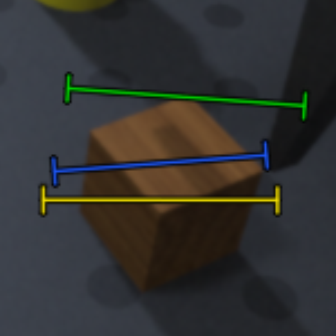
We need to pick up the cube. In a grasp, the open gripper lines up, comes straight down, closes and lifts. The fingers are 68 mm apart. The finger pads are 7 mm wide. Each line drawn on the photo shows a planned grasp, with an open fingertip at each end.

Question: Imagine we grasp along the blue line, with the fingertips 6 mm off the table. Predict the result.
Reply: A finger catches its edge, and pushes it aside.
